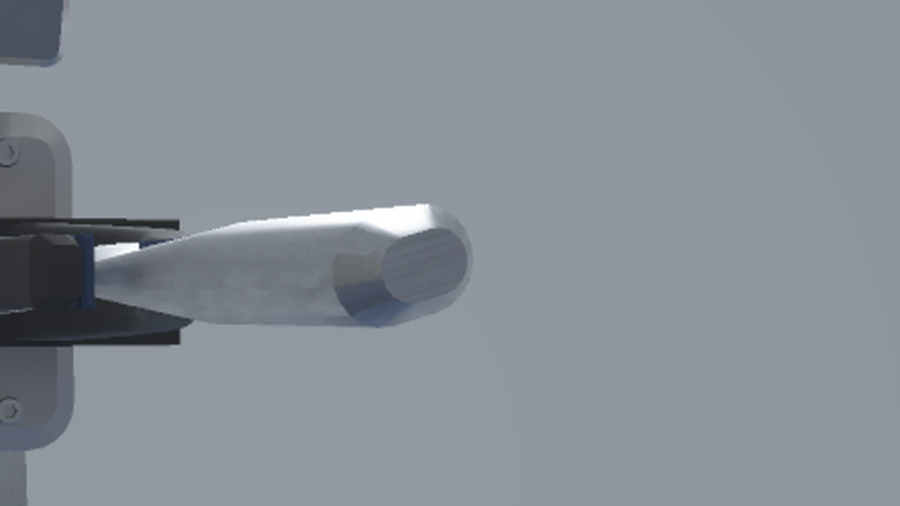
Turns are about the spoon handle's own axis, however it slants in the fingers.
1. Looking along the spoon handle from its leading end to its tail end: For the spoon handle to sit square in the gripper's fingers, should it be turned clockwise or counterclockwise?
Clockwise
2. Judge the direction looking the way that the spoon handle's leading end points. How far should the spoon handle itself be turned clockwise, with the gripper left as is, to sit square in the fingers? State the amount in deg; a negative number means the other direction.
-15.4
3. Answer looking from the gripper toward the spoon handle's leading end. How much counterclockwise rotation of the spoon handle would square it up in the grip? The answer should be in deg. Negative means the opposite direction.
15.4
